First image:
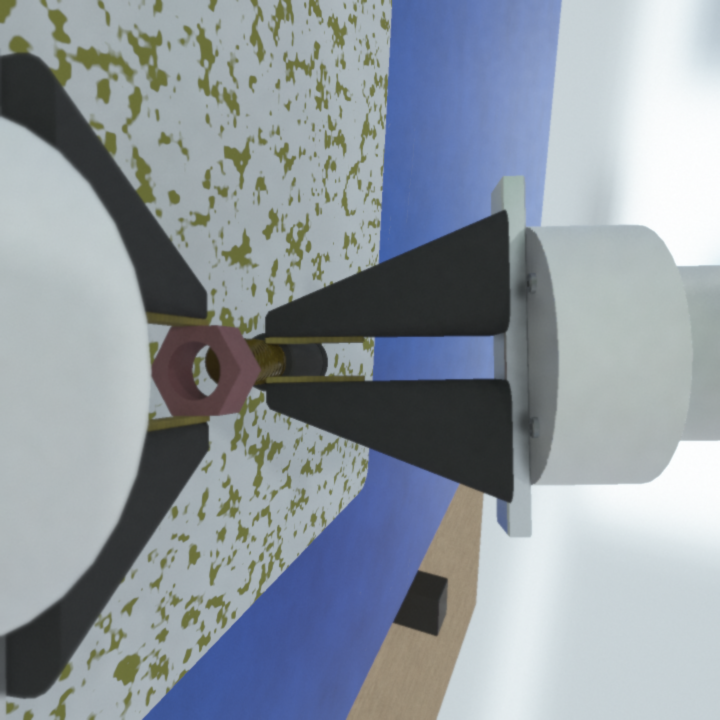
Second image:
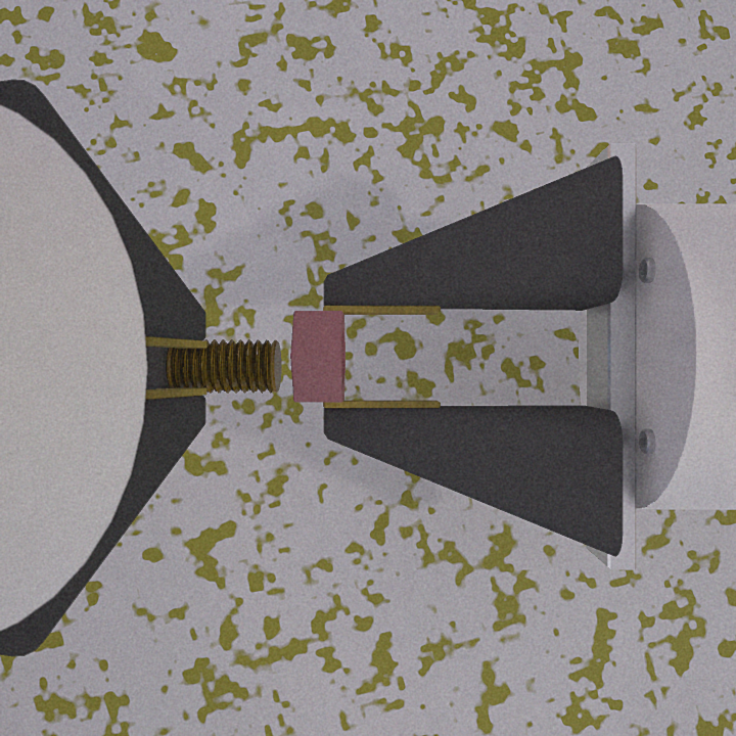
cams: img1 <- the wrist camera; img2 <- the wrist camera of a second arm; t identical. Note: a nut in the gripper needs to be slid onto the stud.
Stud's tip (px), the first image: (225, 361)
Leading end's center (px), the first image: (217, 370)
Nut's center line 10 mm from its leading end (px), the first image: (194, 370)
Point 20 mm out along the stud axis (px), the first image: (179, 361)
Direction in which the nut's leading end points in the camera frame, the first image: [0.28, 0.01, 0.96]
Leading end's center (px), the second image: (296, 357)
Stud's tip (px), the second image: (278, 366)
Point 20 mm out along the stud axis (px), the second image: (369, 366)
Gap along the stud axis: 4.1 mm
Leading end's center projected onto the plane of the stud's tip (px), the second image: (278, 357)
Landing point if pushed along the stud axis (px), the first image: (225, 370)
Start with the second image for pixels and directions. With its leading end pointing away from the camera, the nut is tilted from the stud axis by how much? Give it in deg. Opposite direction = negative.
0.2
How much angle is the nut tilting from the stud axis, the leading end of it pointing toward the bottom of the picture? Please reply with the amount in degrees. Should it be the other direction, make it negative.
0.0
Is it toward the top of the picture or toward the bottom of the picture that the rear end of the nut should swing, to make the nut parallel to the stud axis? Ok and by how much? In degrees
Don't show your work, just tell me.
0.0°
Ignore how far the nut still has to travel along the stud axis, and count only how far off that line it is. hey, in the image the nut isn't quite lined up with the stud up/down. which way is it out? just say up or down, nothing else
up
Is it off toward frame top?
Yes
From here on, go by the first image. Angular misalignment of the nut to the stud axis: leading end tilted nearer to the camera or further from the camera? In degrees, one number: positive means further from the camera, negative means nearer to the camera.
0.2
